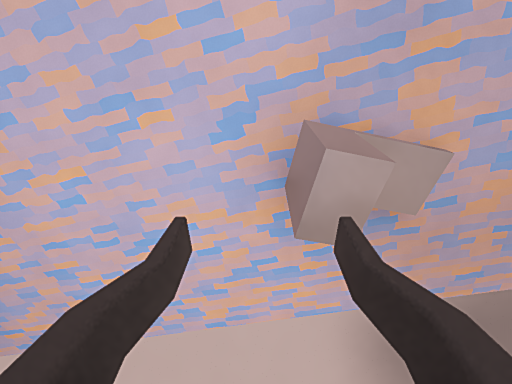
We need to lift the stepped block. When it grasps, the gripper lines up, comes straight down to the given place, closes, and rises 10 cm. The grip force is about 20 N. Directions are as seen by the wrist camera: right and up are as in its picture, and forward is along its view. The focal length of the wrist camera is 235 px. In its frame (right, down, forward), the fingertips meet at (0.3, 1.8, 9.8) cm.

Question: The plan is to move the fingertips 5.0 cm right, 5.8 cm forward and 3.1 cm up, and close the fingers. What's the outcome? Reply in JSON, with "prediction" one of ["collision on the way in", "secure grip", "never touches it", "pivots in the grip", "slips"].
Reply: {"prediction": "secure grip"}
